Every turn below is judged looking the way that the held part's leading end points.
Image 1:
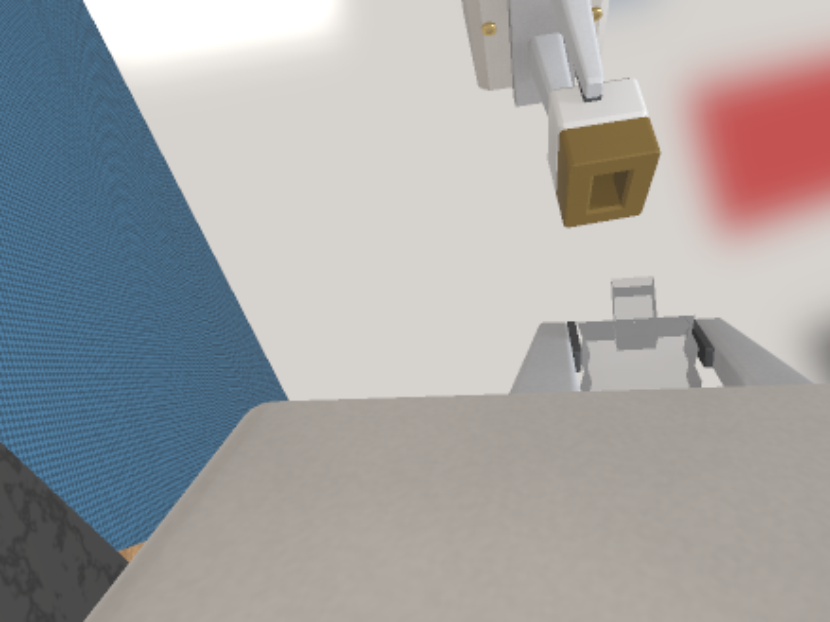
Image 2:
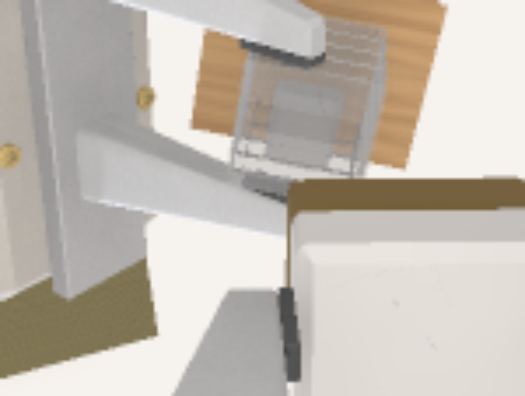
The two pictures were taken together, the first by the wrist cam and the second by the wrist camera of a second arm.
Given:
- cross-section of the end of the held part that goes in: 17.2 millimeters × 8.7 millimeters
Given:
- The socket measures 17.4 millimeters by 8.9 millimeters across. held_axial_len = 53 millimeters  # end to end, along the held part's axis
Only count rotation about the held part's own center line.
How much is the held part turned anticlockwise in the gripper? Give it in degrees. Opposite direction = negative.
10
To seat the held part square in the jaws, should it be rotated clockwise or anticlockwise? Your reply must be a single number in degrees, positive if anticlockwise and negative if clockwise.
-10
